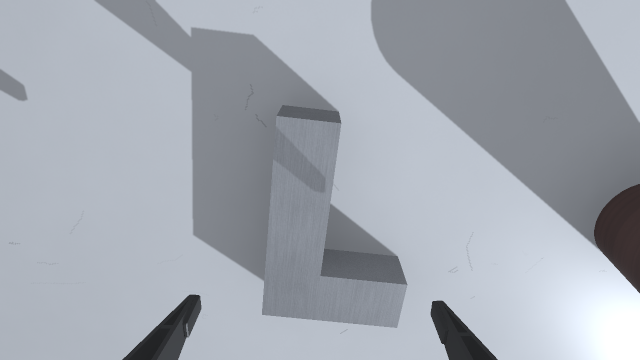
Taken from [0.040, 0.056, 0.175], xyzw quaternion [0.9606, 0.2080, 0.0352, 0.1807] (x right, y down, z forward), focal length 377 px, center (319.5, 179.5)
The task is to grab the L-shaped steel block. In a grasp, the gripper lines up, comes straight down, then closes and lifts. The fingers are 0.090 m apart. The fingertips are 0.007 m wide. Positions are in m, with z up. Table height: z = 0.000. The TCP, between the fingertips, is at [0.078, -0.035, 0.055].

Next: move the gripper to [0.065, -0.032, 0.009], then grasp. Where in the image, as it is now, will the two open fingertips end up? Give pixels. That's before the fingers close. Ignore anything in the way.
[204, 226] and [385, 231]

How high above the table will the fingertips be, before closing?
0.009 m

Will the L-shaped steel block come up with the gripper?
Yes
